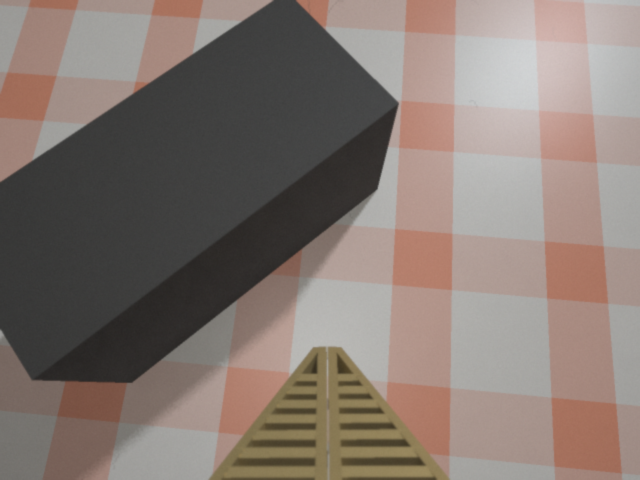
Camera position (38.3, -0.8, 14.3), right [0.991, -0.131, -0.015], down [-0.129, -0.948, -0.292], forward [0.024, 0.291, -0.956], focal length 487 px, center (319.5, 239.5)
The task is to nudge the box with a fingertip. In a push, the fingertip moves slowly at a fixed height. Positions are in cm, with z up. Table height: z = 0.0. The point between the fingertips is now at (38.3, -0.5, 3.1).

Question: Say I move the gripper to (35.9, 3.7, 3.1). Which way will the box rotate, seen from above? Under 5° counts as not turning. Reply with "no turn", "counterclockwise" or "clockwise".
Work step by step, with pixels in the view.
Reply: The push goes from (327, 373) to (208, 215).
In the view, it goes mostly up.
The center of mass is at (202, 203). Projected to the push's height, it's at (196, 194).
The push's line passes through the center of mass.
Pushing up, through the center of mass, slides it with almost no turn.
Answer: no turn
